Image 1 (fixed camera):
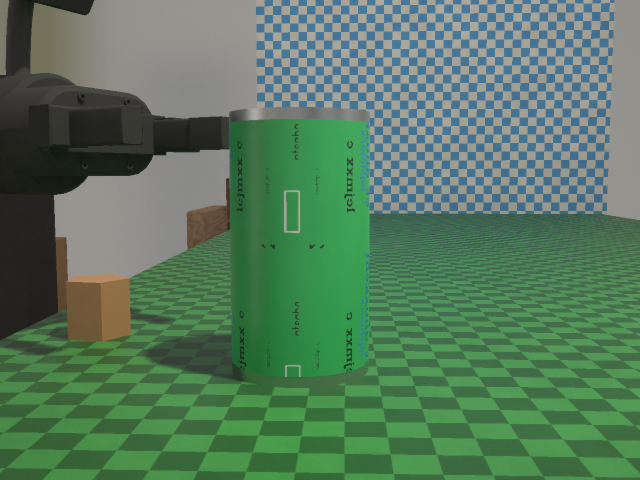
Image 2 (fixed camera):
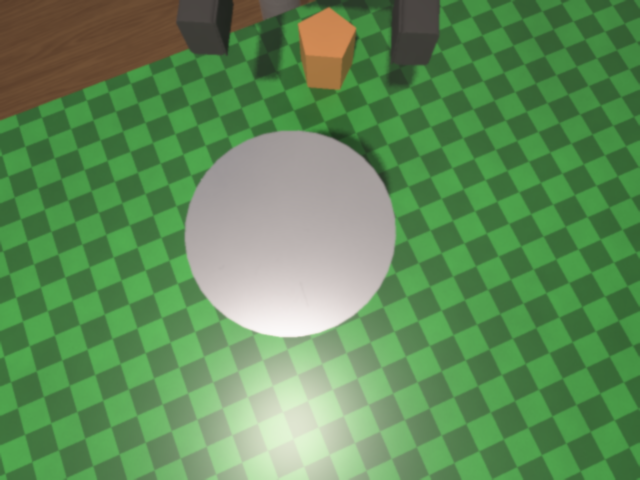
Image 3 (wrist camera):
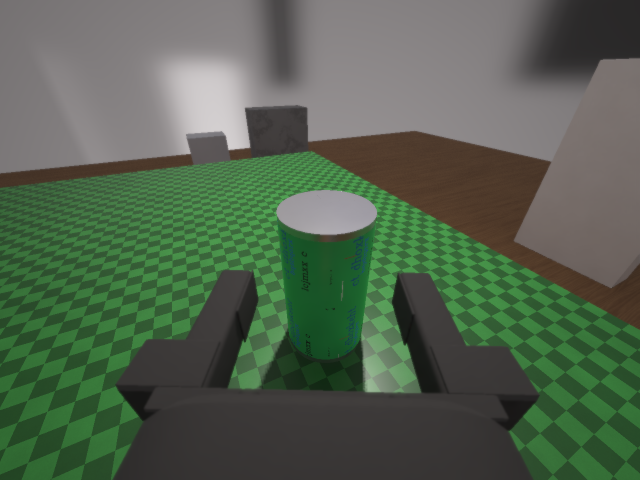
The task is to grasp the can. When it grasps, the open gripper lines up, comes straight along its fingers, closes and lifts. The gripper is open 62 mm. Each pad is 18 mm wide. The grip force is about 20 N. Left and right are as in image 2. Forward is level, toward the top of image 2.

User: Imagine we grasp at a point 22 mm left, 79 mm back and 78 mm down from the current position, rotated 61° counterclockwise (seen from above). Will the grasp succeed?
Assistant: No.
